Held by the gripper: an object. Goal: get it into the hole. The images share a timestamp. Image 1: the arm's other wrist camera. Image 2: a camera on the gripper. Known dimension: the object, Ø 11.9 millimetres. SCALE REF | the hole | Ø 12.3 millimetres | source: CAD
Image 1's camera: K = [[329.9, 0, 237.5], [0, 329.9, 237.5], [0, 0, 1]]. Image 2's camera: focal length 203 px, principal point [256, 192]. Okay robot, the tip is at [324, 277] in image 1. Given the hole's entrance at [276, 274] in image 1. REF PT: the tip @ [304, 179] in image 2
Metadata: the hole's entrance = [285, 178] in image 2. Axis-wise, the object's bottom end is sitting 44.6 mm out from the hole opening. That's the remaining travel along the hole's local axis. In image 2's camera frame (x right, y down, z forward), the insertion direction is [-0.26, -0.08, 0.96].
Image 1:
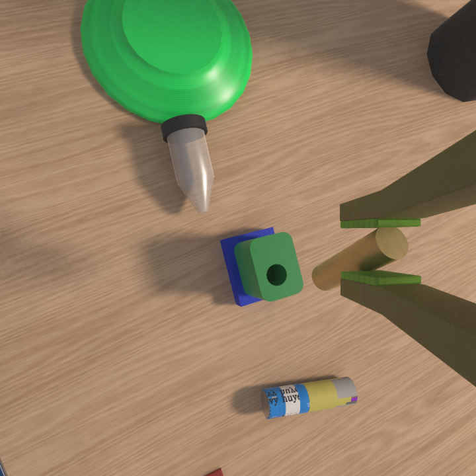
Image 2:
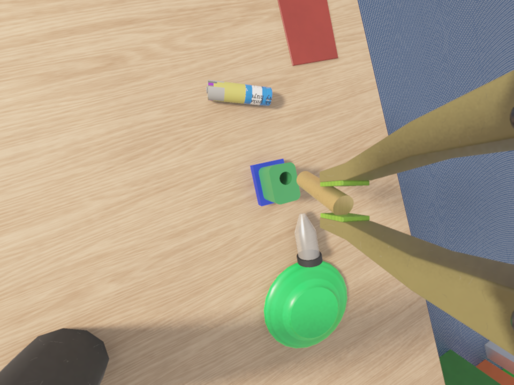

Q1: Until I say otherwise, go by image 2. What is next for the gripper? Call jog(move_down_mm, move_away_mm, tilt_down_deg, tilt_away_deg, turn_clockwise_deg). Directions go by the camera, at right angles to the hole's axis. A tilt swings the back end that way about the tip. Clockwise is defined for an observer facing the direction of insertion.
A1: jog(-0.2, 4.6, -17, 0, 0)
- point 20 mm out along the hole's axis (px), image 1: [291, 276]
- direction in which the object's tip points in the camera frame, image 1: [-0.25, 0.36, 0.90]
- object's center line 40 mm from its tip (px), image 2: [337, 202]
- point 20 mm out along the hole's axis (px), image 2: [295, 178]
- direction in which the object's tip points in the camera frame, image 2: [-0.23, -0.37, 0.90]
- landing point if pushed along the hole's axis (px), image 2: [281, 178]
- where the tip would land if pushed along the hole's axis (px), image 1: [284, 274]

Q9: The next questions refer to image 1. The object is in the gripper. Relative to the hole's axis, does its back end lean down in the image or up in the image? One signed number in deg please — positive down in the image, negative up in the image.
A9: -17
